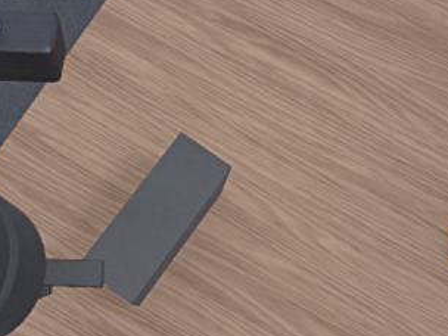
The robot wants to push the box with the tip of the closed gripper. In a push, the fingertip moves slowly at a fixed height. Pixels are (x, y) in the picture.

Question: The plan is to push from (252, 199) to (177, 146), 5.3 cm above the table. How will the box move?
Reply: It slides, and turns counterclockwise by about 35° (seen from above).
